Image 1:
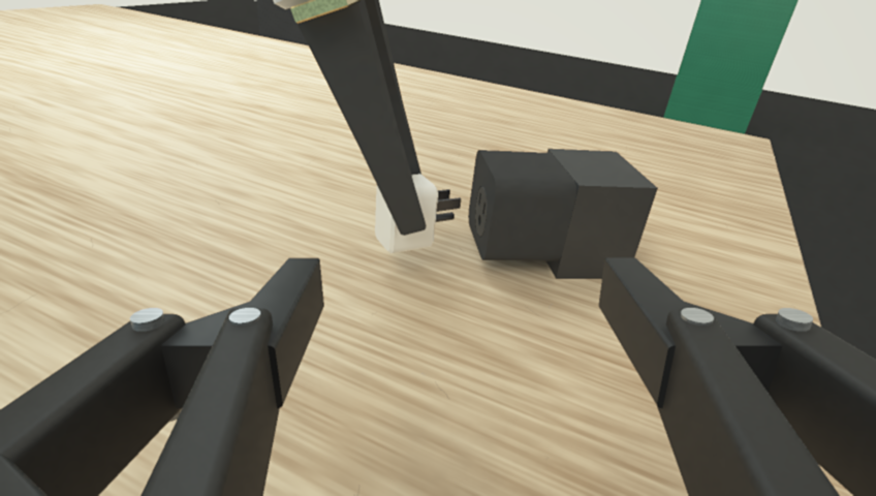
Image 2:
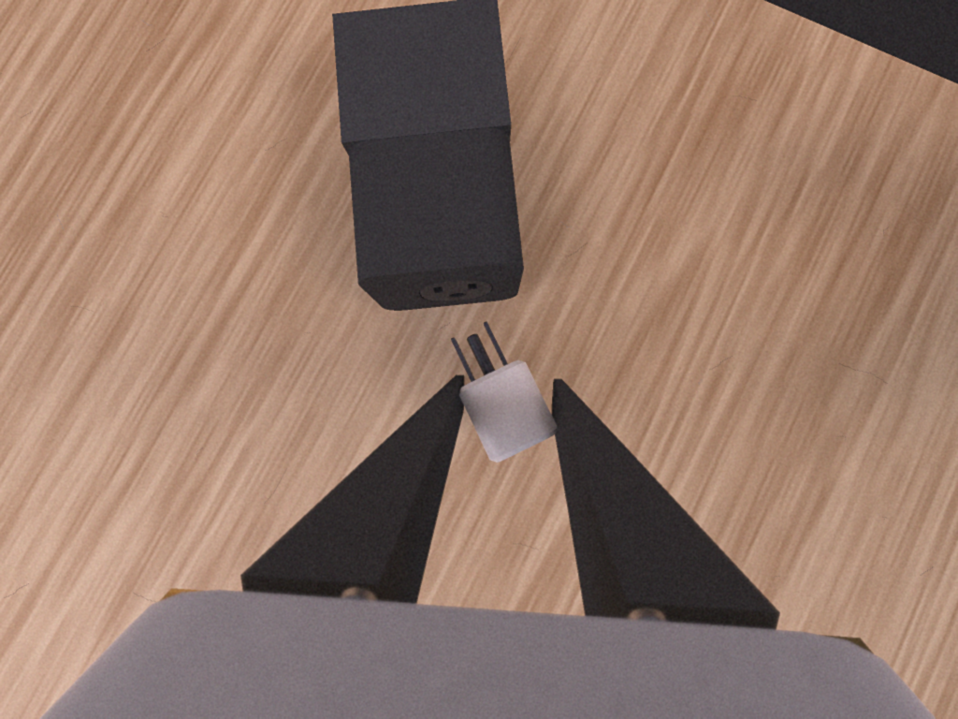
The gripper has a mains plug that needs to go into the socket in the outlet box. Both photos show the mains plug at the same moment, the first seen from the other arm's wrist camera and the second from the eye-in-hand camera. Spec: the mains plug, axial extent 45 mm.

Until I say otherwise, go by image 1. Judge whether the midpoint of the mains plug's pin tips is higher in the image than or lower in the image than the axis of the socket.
higher
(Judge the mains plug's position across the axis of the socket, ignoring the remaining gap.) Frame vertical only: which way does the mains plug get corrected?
Toward the bottom
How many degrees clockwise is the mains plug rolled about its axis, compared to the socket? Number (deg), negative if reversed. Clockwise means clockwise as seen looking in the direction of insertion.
-2
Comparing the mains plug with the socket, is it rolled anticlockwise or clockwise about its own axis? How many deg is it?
anticlockwise, 2 deg
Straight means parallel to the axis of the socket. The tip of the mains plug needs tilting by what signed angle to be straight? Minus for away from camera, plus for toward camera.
+18°
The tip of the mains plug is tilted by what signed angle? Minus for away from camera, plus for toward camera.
-18°
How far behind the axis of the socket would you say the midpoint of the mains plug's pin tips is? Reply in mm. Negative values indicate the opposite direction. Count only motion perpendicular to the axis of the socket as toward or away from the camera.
-6
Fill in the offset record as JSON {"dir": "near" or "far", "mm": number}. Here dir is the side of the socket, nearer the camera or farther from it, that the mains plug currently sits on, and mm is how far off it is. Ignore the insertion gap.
{"dir": "near", "mm": 6}
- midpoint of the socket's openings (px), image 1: (480, 211)
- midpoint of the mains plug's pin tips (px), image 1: (454, 206)
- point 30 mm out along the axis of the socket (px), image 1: (431, 210)
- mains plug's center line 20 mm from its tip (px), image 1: (423, 210)
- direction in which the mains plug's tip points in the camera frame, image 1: [0.88, -0.16, 0.44]
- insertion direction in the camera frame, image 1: [0.99, 0.01, 0.16]
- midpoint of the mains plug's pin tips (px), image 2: (470, 333)
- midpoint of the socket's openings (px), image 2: (456, 291)
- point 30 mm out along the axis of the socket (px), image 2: (463, 369)
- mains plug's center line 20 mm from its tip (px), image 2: (494, 382)
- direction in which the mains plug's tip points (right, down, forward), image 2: [-0.43, -0.89, 0.12]
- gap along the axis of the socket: 17 mm
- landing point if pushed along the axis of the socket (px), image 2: (465, 287)
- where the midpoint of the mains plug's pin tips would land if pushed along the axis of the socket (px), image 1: (483, 207)
